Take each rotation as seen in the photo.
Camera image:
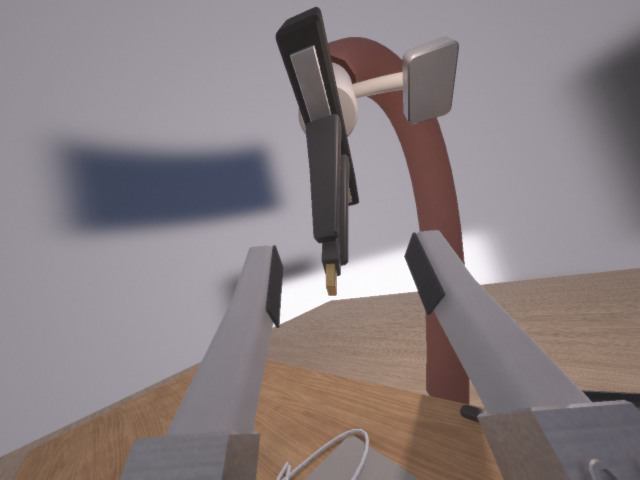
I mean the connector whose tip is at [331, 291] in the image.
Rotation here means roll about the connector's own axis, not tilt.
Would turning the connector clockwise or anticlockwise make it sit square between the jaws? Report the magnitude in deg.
8.7° anticlockwise

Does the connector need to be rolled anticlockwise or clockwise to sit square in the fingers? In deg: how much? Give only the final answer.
8.7° anticlockwise
